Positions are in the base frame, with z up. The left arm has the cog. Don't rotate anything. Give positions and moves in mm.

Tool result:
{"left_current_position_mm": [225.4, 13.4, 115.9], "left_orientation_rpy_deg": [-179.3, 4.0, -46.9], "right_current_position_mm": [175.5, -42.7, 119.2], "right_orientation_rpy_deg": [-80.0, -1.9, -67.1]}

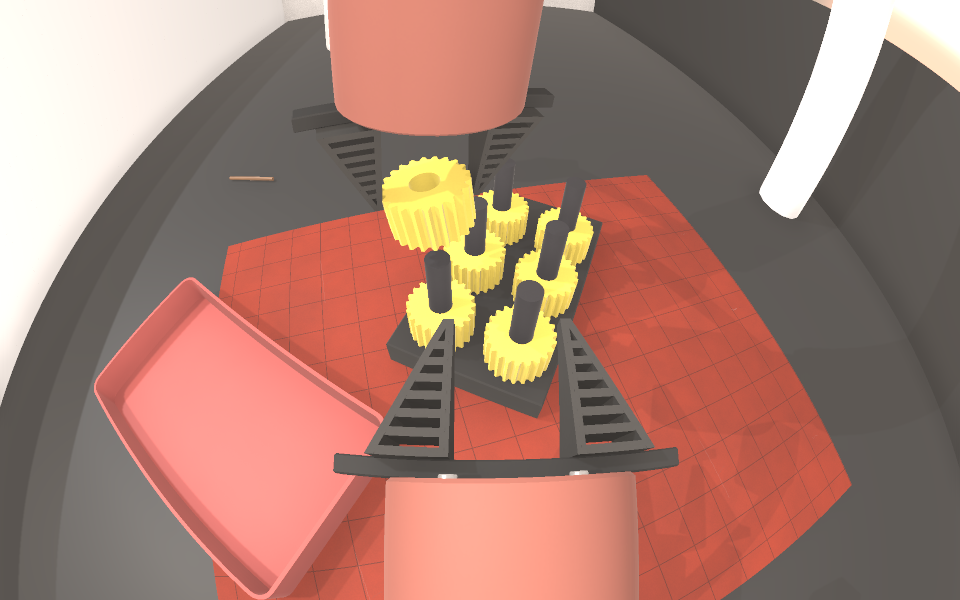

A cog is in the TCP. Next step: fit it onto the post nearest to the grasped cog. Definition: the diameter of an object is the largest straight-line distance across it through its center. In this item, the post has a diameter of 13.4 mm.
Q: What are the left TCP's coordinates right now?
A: [225.4, 13.4, 115.9]
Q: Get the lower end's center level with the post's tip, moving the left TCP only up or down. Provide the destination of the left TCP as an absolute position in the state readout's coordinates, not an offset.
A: [225.4, 13.4, 94.1]
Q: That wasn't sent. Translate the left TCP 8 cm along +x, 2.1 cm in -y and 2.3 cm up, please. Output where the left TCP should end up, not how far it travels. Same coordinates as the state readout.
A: [305.4, -7.6, 138.9]
